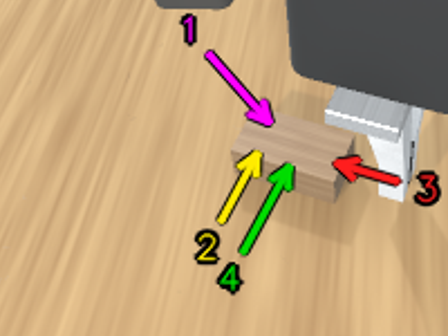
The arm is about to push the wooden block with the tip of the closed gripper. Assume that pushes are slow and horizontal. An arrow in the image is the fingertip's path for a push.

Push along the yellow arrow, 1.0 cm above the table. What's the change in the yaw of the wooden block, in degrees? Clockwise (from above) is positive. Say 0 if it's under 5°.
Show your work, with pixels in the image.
The push goes from (221, 220) to (256, 154).
In the image, it goes mostly up.
The center of mass is at (293, 153).
The push's line passes left of the center of mass.
Pushing up, left of the center of mass, turns it clockwise.
Answer: 26
